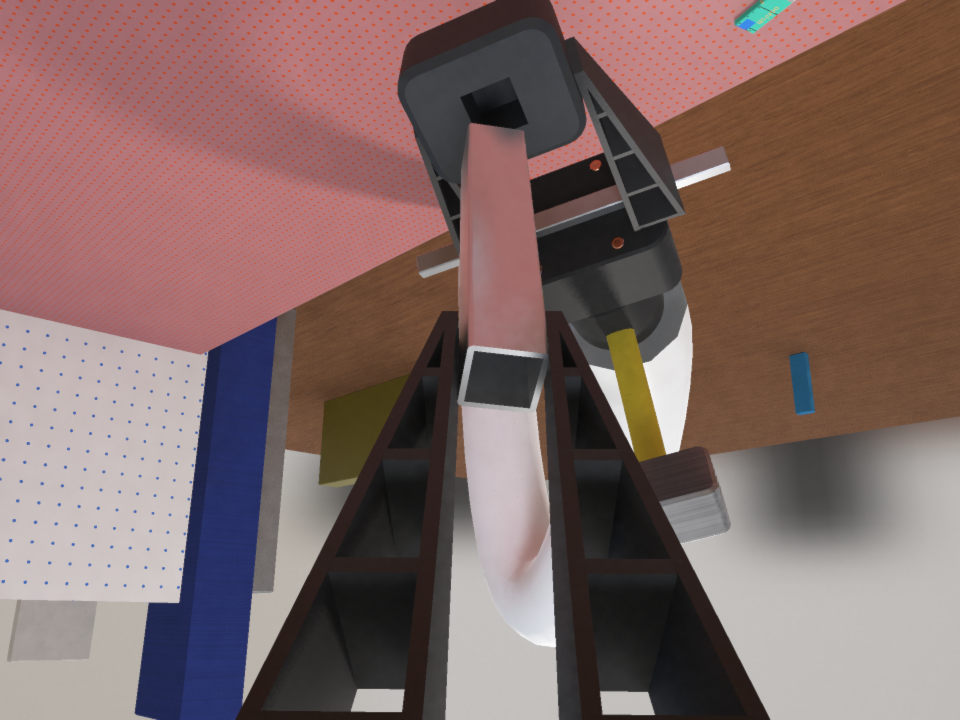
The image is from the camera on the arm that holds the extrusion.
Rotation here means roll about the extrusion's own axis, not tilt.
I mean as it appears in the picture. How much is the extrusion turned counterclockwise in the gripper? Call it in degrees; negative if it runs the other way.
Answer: -10

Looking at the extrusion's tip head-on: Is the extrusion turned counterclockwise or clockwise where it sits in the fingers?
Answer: counterclockwise

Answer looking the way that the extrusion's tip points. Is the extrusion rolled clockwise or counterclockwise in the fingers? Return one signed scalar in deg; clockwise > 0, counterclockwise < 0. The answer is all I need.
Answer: 10
